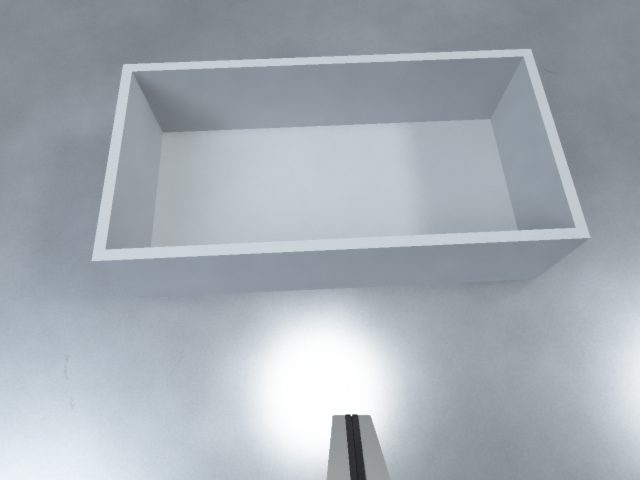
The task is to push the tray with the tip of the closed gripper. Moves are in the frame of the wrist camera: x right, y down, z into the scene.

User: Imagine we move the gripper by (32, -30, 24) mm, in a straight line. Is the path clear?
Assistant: Yes

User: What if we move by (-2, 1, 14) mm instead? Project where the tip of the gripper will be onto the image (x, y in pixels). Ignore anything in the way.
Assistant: (341, 409)

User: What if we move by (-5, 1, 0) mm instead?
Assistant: (334, 422)
